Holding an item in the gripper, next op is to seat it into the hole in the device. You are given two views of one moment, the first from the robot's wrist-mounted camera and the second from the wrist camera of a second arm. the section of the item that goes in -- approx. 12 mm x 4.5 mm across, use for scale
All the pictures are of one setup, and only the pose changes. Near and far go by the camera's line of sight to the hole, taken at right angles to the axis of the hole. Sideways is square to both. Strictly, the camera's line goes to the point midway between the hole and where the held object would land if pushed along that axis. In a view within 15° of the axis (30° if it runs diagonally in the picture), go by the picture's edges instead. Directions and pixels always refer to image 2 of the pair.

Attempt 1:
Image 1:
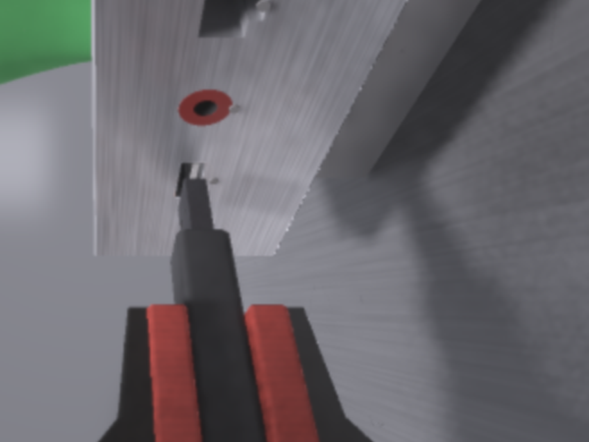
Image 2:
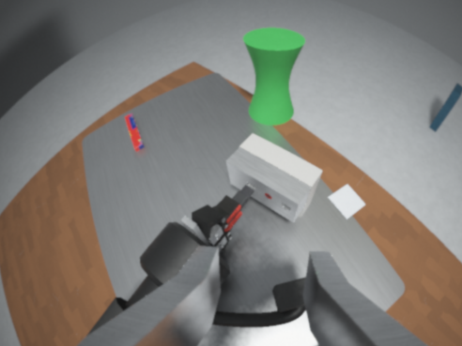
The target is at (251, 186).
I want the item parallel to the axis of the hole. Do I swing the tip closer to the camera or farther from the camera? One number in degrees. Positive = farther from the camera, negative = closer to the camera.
0
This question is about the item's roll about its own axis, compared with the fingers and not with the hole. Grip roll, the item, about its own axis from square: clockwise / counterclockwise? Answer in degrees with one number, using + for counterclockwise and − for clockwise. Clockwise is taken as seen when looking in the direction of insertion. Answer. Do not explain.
0
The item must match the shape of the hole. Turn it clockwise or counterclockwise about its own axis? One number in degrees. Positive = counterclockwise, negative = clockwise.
0
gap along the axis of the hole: 0.004 m

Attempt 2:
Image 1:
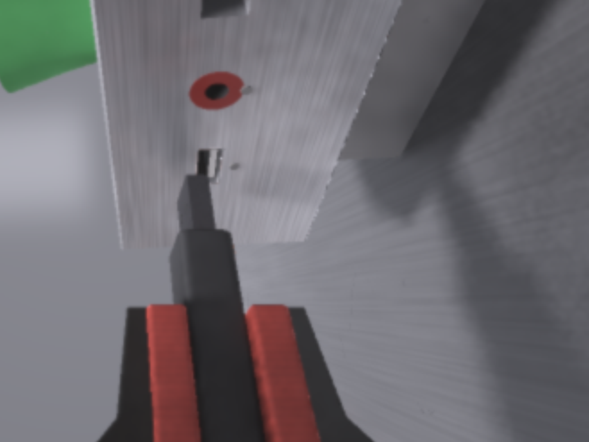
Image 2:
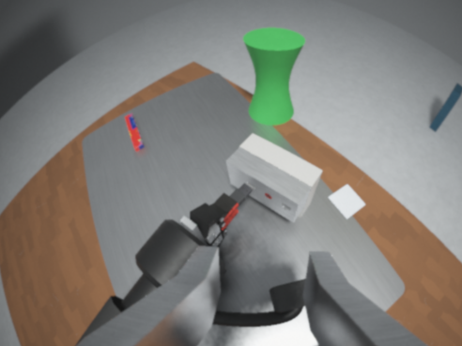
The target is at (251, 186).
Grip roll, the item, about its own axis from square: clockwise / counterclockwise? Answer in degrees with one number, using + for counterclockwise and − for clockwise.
-2
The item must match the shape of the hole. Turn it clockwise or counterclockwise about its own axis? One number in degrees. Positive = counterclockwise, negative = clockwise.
7
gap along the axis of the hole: 0.005 m

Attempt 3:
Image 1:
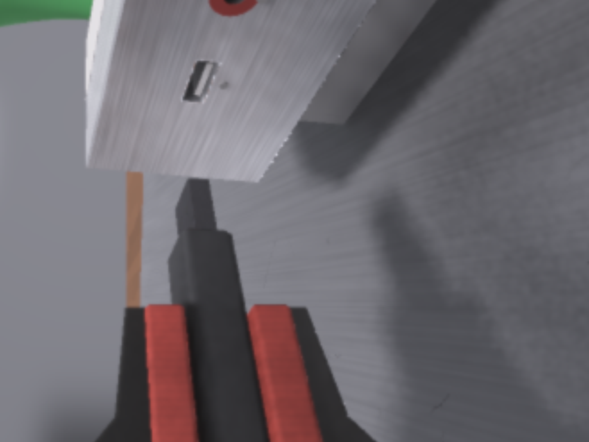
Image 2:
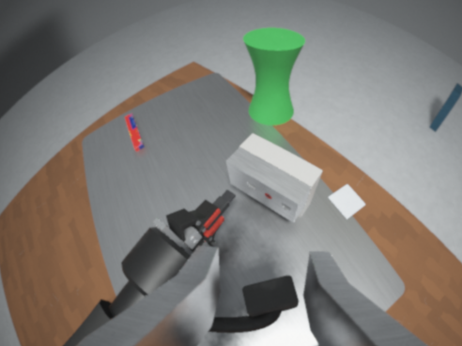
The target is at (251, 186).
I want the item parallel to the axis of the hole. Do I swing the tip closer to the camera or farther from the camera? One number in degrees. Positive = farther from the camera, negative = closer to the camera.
0
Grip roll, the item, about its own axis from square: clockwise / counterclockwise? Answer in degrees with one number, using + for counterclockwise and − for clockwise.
-6
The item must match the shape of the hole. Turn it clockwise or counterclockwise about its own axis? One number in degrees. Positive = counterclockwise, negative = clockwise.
-2
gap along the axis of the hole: 0.020 m

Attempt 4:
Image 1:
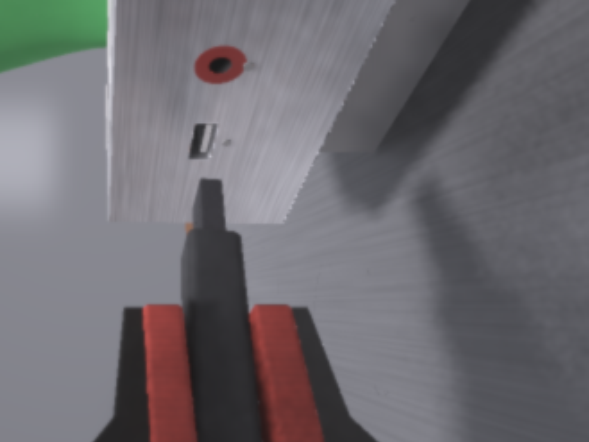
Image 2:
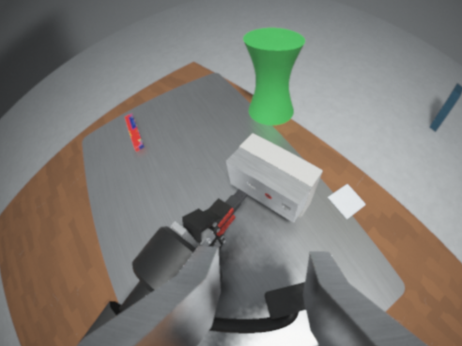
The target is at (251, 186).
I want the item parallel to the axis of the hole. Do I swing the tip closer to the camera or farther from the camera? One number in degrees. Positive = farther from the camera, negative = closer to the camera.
-4
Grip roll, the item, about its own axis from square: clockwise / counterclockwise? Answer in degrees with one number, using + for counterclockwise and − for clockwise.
0
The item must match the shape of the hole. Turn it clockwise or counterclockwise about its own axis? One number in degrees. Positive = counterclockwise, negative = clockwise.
0
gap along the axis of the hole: 0.012 m
